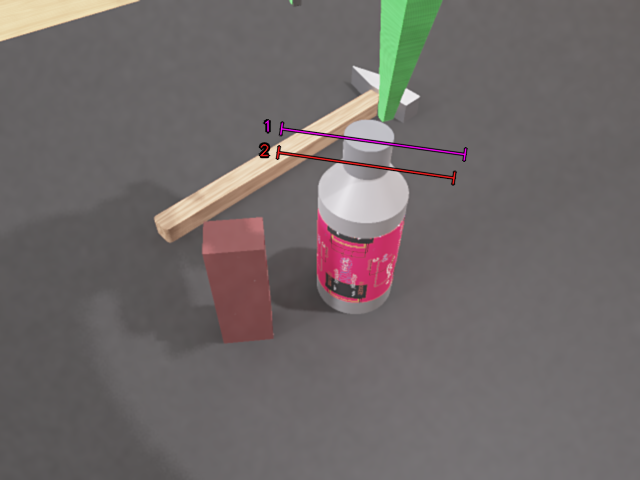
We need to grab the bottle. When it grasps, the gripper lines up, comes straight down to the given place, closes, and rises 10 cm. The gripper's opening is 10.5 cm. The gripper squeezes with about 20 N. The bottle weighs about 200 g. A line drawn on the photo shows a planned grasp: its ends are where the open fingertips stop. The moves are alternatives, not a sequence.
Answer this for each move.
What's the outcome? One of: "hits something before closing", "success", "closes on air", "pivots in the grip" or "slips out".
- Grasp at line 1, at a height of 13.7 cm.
success
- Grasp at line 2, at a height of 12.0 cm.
success
